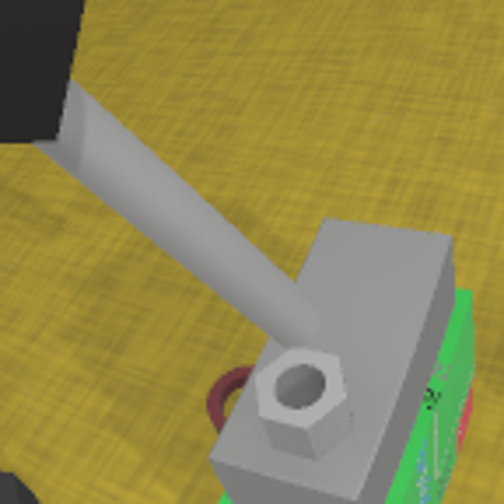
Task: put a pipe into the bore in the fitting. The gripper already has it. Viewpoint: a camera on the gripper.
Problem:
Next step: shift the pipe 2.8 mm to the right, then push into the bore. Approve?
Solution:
Not yet. That move goes the wrong way. Swing the pipe's back end 20° to the right and 2° further from the camera, pivoting on its leading end. Shift the pipe 2.8 mm to the left. Then guide it straight in.
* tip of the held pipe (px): [298, 323]
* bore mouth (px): [299, 386]
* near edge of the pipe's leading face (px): [304, 344]
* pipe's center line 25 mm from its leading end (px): [214, 250]
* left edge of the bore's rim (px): [274, 394]
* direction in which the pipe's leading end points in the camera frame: [0.67, 0.55, 0.50]
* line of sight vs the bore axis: 34°
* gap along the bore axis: 18.8 mm
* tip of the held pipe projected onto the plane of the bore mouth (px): [315, 383]
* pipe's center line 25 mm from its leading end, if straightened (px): [267, 220]
